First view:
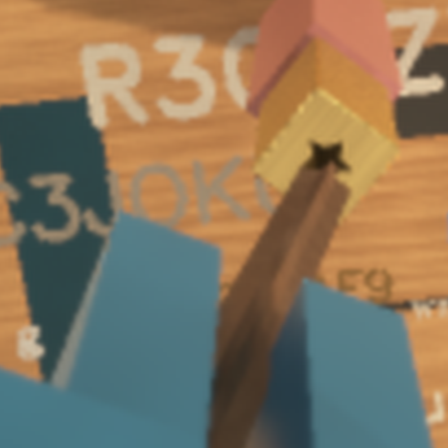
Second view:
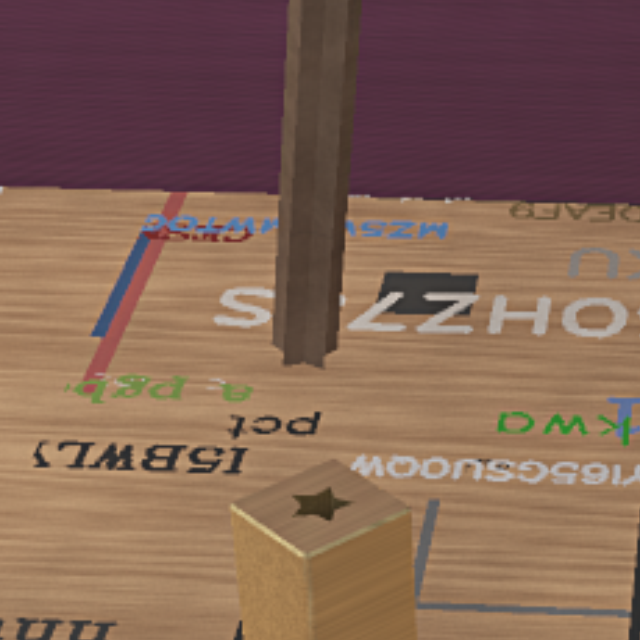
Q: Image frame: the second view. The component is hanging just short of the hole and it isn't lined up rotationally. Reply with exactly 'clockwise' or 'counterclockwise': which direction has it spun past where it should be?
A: counterclockwise
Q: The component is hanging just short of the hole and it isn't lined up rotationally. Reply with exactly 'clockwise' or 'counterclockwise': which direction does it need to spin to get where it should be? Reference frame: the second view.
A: clockwise
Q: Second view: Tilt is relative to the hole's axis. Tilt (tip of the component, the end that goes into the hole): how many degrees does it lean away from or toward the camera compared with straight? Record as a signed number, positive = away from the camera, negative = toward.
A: 5°
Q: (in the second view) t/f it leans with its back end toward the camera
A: true
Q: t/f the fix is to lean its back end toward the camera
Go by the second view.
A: false
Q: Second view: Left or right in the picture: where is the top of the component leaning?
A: Right
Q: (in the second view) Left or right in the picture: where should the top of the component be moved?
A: Left
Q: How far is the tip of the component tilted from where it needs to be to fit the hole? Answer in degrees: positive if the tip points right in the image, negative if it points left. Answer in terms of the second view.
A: -7°
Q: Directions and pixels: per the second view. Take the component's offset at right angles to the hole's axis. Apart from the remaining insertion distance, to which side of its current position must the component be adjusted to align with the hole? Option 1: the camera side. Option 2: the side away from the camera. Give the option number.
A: 2
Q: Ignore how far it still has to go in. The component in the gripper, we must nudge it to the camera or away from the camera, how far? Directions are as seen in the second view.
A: Away from the camera, 3.5 mm.
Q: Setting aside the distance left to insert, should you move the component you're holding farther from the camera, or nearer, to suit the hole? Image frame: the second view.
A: Farther
